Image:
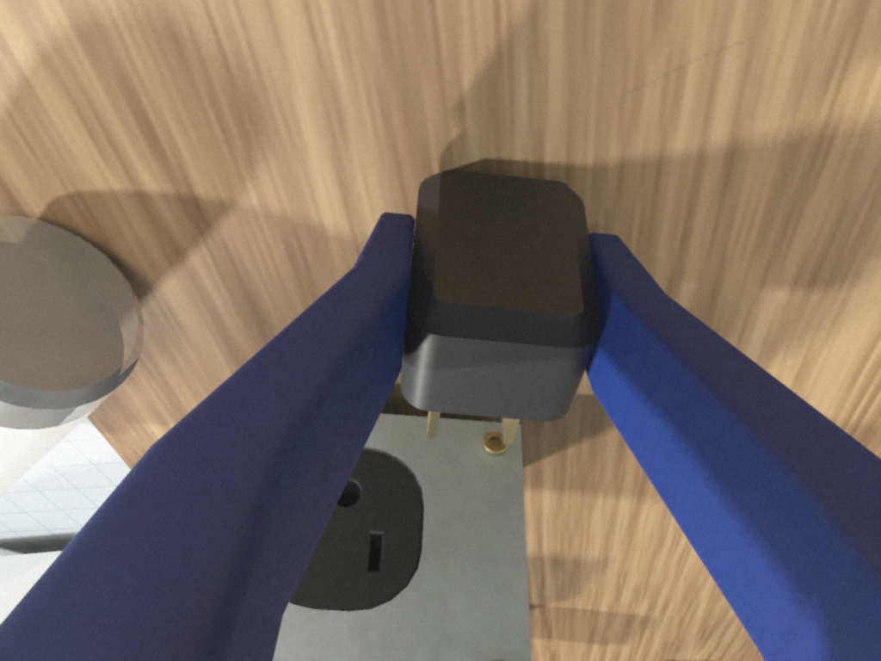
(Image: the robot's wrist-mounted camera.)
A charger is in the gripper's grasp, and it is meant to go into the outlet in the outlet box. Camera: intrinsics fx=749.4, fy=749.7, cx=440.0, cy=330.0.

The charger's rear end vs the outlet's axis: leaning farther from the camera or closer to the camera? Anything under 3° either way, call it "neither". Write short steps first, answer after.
If it were straight, the charger would be seen about 35° from end-on
It's seen about 36° from end-on
Its rear end leans 36 - 35 = 1° farther from the camera, so its tip points closer to the camera
=> neither
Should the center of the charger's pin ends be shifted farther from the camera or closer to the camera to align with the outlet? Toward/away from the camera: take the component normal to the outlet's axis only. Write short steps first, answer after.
Tip at (469, 401), outlet at (342, 521)
Gap along the axis ≈ 20.5 mm
Pushed straight in, it lands at (456, 460)
Its miss has a component of 72.7 px farther from the camera
Scale that way ≈ 4.84 px/mm
Offset = 72.7 / 4.84 = 15.0 mm
=> closer
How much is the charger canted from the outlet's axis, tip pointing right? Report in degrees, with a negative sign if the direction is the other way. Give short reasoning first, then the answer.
Tip at (469, 401)
30 mm back along its center line: (497, 280)
If it were straight, that would be at (495, 283)
The difference has a component of 1.3 px right
At about 6.98 px/mm, that's 1.3 / 6.98 = 0.2 mm
Its rear end leans asin(0.2 / 30) = 0° that way
=> 0
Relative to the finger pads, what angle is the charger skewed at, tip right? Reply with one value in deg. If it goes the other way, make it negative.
0
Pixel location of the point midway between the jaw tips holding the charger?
(494, 272)
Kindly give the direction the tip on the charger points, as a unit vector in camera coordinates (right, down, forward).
[-0.10, 0.65, 0.75]
